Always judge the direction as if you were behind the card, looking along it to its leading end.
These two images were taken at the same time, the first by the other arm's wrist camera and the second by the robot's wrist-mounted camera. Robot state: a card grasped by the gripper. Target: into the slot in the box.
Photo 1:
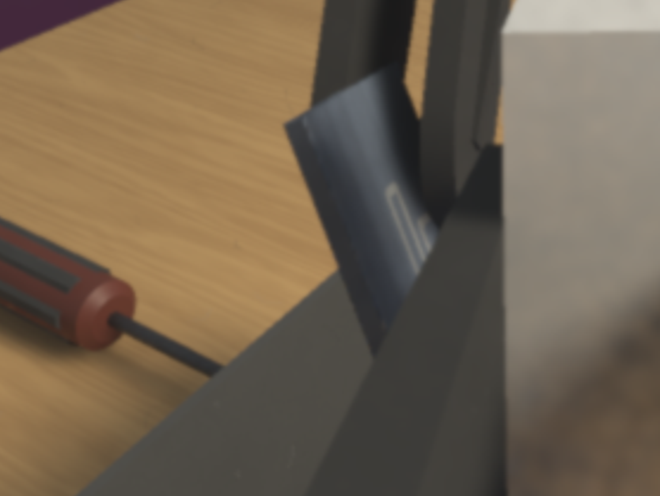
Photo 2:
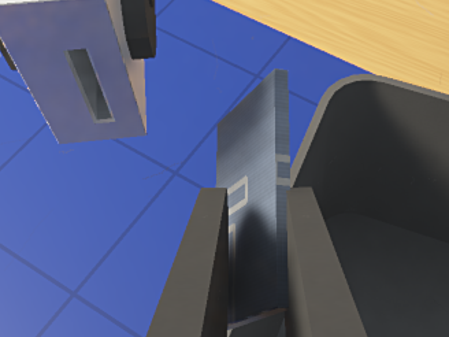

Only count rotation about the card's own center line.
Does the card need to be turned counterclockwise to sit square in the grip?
Yes

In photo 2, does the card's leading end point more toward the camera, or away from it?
Away
